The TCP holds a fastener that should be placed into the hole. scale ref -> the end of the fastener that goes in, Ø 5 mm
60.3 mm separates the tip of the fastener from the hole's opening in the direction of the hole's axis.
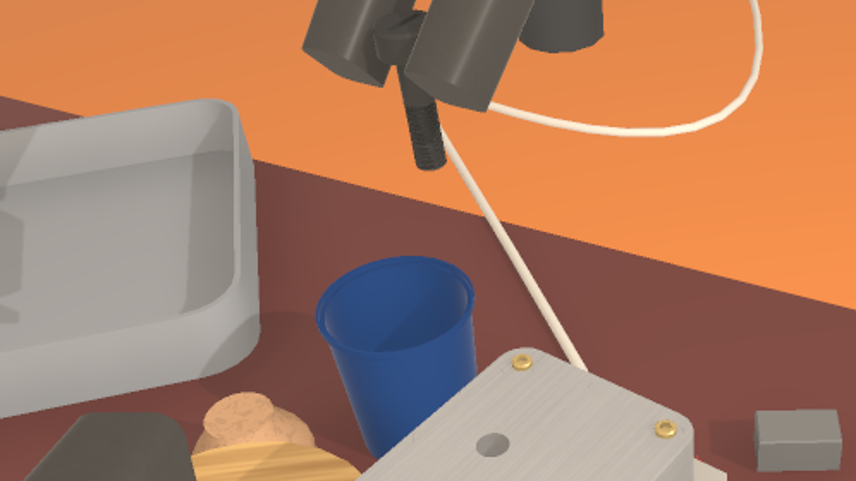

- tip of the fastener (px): (431, 163)
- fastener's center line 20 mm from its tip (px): (408, 45)
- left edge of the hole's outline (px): (475, 448)
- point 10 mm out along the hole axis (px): (486, 406)
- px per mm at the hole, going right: 5.3
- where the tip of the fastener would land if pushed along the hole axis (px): (479, 434)
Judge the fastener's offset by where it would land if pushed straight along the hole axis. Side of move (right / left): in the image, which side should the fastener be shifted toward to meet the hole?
Right
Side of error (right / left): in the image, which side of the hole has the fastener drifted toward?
Left
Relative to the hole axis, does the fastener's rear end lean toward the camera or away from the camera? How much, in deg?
away, 1 degree
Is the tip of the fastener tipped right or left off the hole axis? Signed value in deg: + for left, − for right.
-1
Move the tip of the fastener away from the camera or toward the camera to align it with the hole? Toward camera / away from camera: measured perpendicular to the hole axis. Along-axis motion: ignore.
toward
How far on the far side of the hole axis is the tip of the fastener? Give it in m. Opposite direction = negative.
0.0034
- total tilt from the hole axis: 1 degree
